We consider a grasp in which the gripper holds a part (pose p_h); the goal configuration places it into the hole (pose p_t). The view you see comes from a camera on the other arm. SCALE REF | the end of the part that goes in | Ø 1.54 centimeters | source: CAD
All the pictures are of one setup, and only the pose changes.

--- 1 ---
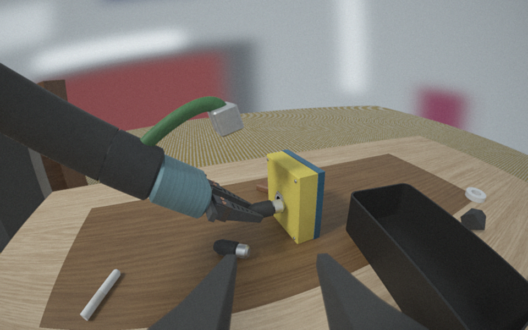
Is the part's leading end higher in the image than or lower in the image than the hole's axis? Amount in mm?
Lower, 4 mm
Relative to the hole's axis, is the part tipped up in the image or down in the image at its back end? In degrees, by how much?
Up, 2°
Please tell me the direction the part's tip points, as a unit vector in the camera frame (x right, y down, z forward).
[0.95, -0.16, 0.28]
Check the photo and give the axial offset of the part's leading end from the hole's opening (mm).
2 mm

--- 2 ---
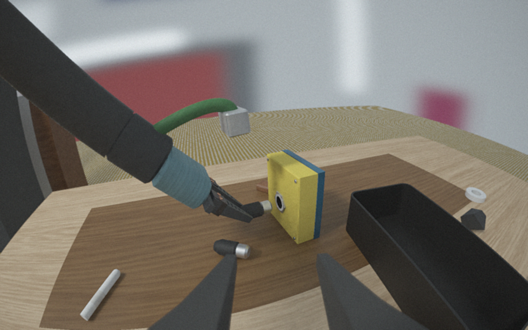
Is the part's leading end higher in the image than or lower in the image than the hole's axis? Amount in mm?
Lower, 1 mm
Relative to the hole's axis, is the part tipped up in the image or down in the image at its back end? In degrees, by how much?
0°
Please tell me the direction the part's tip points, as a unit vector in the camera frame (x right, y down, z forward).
[0.92, -0.19, 0.35]
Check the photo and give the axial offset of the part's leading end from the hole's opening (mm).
9 mm

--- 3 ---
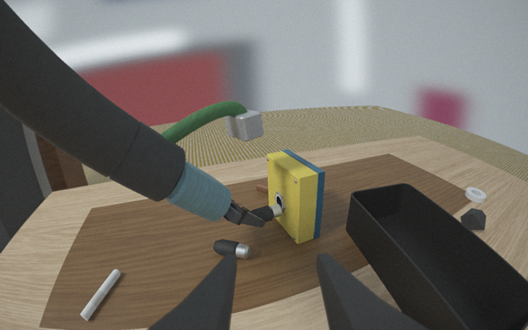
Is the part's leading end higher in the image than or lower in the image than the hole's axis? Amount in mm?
Lower, 8 mm
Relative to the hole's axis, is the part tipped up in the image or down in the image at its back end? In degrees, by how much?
Down, 2°
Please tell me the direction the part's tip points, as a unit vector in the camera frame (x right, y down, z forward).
[0.93, -0.24, 0.27]
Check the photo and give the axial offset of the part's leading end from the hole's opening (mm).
1 mm

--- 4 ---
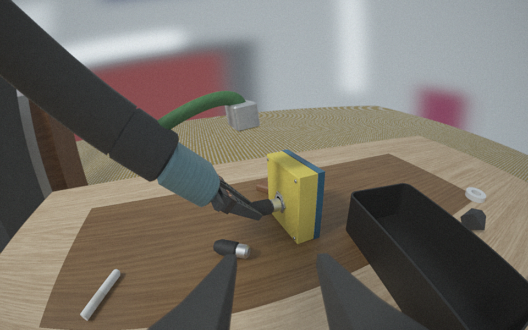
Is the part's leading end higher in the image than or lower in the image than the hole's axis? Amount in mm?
Lower, 2 mm
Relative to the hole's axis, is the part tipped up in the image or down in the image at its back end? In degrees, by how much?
Up, 3°
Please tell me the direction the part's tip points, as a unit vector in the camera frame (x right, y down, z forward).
[0.92, -0.13, 0.37]
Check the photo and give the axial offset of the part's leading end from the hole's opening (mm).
0 mm

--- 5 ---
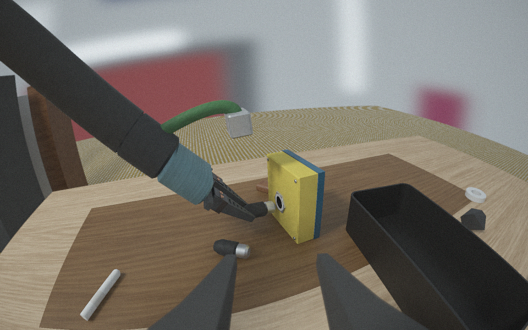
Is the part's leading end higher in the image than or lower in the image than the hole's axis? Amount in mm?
Lower, 3 mm
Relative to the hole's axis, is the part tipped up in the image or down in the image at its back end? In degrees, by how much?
Up, 3°
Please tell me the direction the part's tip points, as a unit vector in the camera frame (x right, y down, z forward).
[0.91, -0.12, 0.39]
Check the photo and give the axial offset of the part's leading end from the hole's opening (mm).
3 mm

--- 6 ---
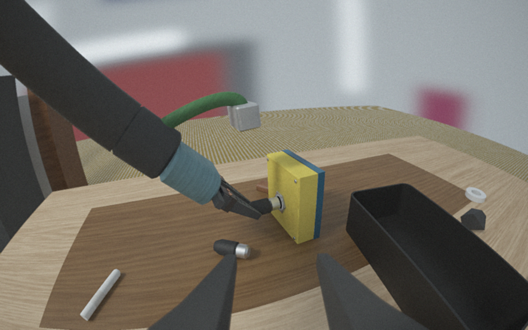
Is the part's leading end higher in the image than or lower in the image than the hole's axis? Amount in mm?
0 mm
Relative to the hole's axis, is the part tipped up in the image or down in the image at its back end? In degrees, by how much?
0°
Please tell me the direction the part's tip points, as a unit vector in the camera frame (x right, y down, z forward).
[0.92, -0.19, 0.35]
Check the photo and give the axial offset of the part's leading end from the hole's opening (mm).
0 mm

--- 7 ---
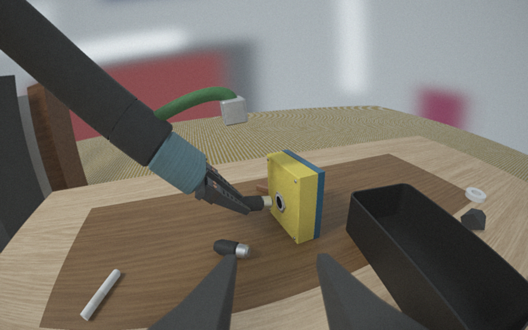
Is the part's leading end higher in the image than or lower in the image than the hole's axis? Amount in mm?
Higher, 3 mm
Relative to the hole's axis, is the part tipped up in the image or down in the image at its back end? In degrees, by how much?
Up, 9°
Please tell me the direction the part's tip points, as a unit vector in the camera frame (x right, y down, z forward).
[0.94, -0.03, 0.35]
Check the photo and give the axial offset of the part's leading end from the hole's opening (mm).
8 mm
